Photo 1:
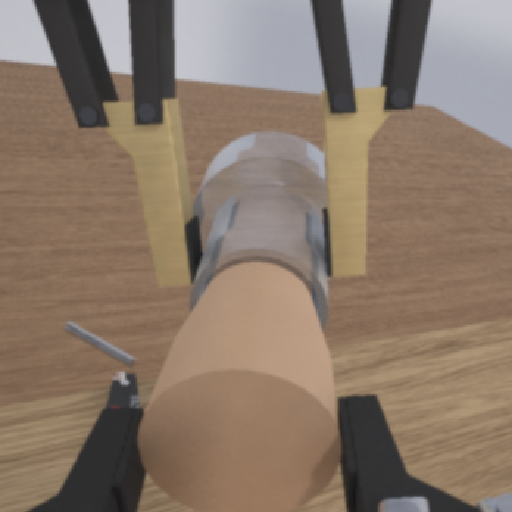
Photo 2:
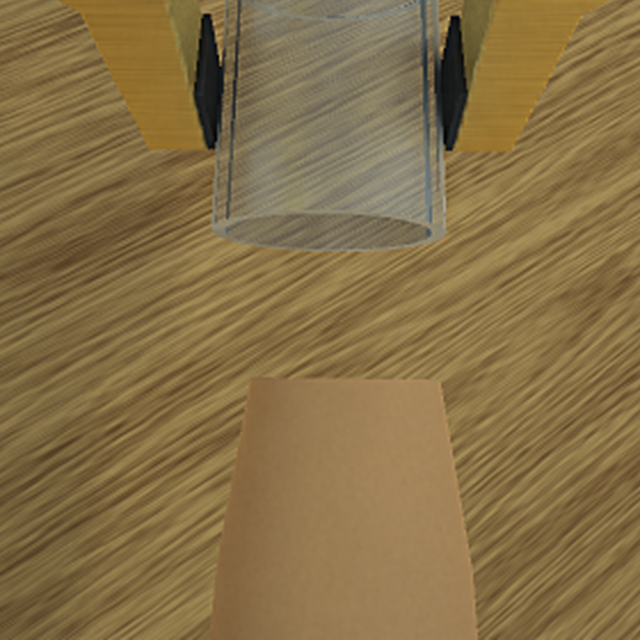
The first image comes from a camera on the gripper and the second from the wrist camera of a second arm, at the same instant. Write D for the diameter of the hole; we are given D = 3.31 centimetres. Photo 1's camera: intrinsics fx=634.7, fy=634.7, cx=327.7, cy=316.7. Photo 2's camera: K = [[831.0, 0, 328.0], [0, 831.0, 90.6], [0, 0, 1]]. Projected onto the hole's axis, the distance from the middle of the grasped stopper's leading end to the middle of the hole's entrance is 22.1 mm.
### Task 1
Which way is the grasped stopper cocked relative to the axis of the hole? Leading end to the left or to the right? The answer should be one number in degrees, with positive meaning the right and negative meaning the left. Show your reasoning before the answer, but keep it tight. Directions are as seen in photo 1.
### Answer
Leading end at (258, 311)
30 mm back along its center line: (247, 394)
If it were straight, that would be at (247, 393)
The difference has a component of 0.4 px to the right
At about 5.28 px/mm, that's 0.4 / 5.28 = 0.1 mm
Its tail end leans asin(0.1 / 30) = 0° that way
So: 0

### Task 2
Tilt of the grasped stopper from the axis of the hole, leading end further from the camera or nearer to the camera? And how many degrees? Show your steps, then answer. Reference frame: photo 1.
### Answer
If it were straight, the grasped stopper would be seen about 31° from end-on
It's seen about 32° from end-on
Its tail end leans 32 - 31 = 1° further from the camera, so its leading end points nearer to the camera
So: 1° nearer

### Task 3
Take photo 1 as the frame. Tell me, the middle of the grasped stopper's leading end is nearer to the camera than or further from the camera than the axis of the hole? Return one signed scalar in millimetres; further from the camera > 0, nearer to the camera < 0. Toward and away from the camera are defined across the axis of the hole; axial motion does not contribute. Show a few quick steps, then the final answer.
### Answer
Photo 1: leading end at (258, 311), hole at (259, 311)
Photo 2: leading end at (345, 378), hole at (328, 233)
Let g be the gap along the axis, d the offset away from photo 1's camera, and s the offset to the right in photo 1
s ≈ -0.2 mm
In photo 1 it looks 0.2 mm out along the axis: 0.52 g + 0.85 d = 0.2
In photo 2 it looks 19.6 mm out along the axis: 0.99 g + 0.17 d + 0.04 s = 19.6
Solving: g = 22.1 mm, d = -13.3 mm
So: -13.3
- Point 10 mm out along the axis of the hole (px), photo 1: (256, 331)
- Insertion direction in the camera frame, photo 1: [-0.03, -0.52, 0.85]
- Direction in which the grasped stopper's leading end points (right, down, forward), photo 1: [-0.03, -0.53, 0.85]
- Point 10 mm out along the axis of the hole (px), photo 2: (327, 297)
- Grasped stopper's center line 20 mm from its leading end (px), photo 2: (343, 542)
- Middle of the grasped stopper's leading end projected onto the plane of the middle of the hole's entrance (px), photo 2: (346, 218)
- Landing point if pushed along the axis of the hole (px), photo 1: (263, 267)

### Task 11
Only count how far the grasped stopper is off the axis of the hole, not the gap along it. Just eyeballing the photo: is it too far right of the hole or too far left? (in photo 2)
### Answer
It's too far right.
